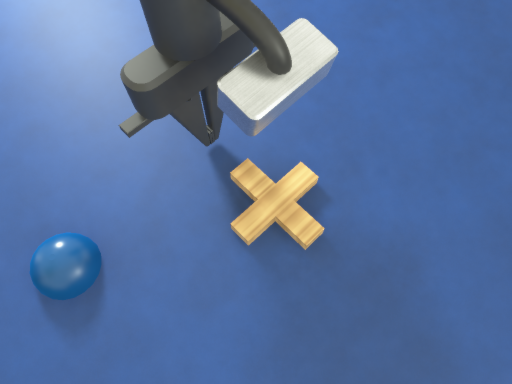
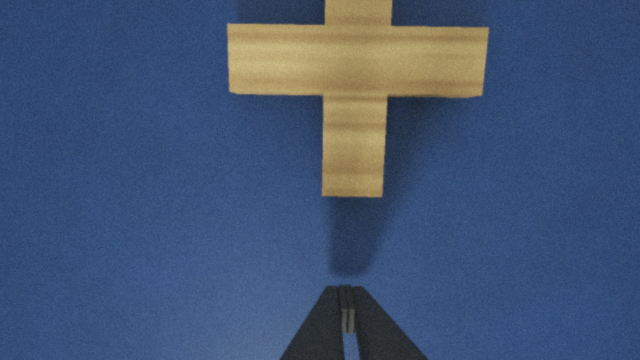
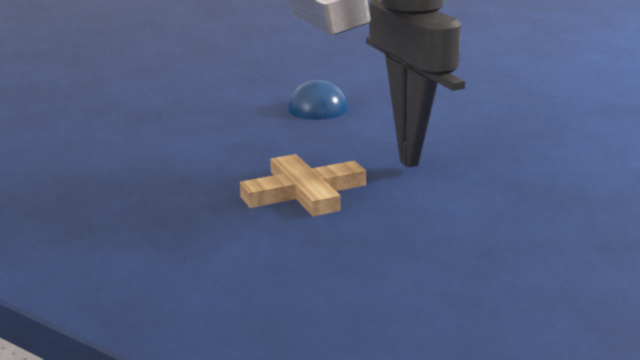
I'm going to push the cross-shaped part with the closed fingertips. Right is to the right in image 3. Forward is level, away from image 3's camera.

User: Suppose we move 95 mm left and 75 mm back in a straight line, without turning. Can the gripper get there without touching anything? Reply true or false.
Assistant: false
